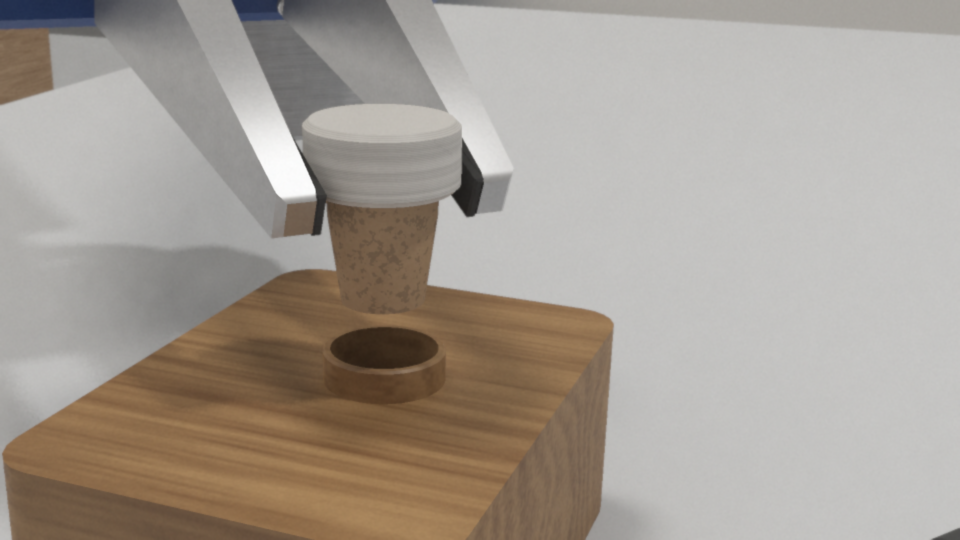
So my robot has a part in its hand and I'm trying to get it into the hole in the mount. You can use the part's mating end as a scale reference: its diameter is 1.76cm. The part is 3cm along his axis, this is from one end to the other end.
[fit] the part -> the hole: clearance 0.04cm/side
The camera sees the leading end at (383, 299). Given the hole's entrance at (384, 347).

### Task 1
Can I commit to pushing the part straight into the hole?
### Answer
Not yet. Move the part 0.005 m farther from the camera. Then push it straight in.
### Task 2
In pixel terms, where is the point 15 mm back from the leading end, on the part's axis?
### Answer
(382, 210)
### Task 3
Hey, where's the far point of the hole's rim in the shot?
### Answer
(384, 327)
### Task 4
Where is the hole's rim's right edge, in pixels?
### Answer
(438, 347)
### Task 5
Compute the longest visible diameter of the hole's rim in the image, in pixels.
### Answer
108
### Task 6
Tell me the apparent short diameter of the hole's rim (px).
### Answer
42
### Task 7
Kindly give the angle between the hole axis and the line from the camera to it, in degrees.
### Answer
67
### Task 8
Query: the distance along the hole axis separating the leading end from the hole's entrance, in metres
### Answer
0.011
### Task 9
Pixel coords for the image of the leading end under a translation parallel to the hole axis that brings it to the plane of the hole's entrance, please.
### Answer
(382, 358)
